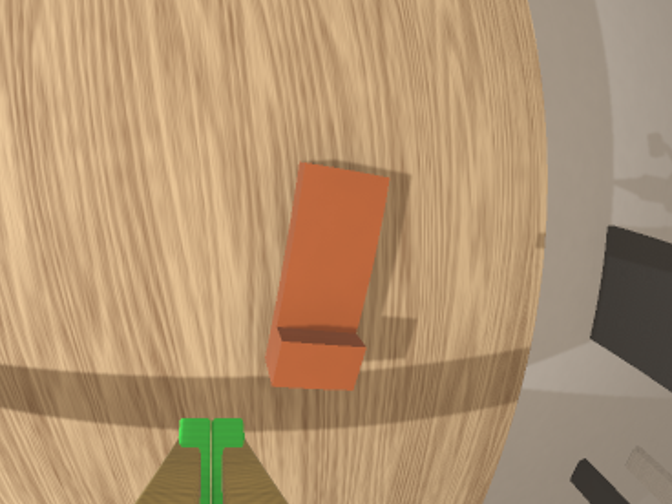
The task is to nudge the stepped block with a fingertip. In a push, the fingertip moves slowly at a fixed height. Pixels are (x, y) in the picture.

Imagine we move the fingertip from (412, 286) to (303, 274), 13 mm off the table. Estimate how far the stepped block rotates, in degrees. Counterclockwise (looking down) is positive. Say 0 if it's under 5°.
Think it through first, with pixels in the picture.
In the picture, it goes mostly left.
The center of mass is at (323, 294).
The push's line passes above the center of mass.
Pushing left, above the center of mass, turns it counterclockwise.
Answer: 33
